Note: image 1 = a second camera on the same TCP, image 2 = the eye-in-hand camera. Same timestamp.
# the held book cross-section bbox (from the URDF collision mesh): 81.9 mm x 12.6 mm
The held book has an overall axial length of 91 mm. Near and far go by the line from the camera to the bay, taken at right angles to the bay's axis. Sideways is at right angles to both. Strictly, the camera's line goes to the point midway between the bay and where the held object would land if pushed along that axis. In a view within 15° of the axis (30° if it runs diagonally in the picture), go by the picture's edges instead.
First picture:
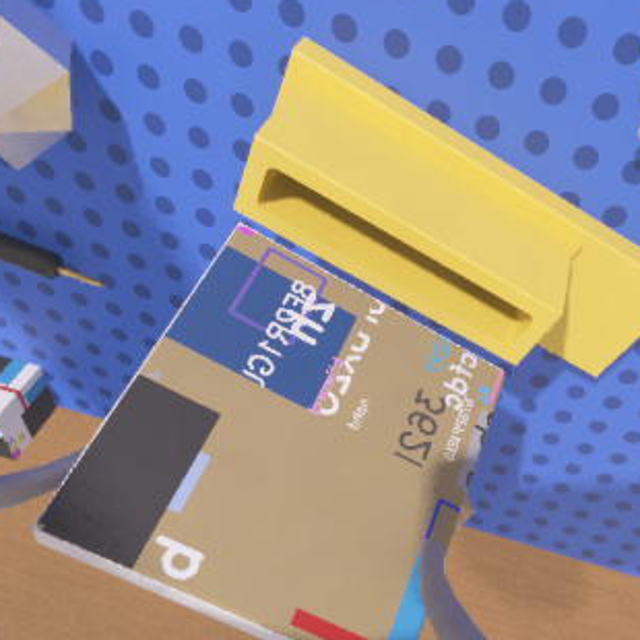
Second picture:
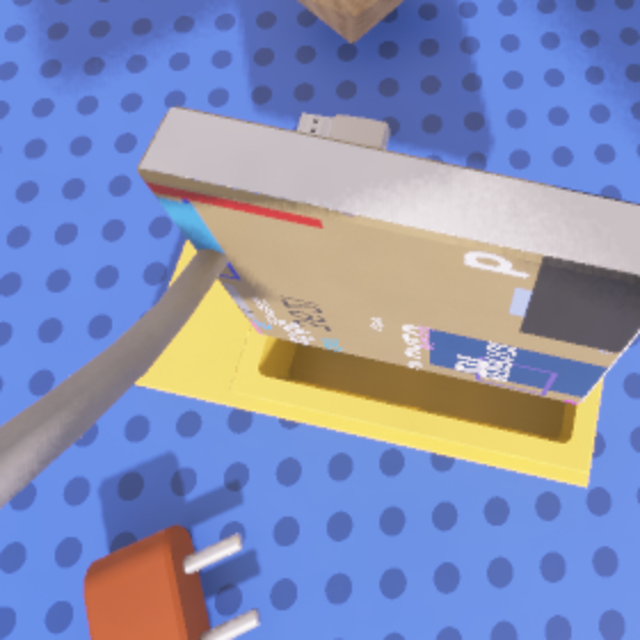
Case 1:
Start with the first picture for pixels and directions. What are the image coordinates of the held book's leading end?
(373, 311)

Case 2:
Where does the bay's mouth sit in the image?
(398, 262)

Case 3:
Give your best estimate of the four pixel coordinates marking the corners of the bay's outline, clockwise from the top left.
(268, 164), (536, 318), (510, 347), (255, 205)

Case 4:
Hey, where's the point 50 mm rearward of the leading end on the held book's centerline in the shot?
(301, 459)

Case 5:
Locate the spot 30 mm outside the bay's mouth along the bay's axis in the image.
(369, 330)

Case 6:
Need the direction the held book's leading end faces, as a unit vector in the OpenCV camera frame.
[0.31, -0.81, 0.49]

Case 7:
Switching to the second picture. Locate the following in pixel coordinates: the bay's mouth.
(418, 380)

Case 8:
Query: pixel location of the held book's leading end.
(423, 343)

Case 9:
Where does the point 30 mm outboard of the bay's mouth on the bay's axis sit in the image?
(406, 377)

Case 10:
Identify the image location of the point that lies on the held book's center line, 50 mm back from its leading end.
(418, 278)

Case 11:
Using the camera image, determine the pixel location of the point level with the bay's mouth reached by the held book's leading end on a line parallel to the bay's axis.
(427, 347)

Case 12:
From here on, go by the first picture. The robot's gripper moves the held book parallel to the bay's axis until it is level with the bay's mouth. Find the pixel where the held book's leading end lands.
(385, 282)

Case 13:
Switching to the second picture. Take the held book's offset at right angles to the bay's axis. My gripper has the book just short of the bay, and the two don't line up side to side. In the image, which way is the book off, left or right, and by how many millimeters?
Right, 2.0 mm

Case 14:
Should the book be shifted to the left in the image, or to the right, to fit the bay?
It should be shifted to the left.

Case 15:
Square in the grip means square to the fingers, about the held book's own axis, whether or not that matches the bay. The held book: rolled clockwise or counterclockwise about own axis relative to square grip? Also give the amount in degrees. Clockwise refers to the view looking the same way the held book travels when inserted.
Clockwise, 14 degrees

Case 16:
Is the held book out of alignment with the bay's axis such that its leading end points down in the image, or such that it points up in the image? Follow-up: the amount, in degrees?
Down, 10 degrees

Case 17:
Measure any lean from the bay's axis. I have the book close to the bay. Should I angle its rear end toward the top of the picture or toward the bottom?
Bottom

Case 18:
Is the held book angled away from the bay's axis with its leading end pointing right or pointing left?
Left

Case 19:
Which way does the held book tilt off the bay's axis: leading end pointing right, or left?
Left

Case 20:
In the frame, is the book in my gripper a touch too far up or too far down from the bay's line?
up

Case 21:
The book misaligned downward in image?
No

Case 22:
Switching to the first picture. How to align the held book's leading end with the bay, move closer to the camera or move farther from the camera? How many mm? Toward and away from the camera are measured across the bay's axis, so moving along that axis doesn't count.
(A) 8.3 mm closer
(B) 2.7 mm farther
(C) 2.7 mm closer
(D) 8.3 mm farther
A

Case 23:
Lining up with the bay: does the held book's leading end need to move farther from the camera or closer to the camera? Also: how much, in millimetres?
Closer, 8.3 mm
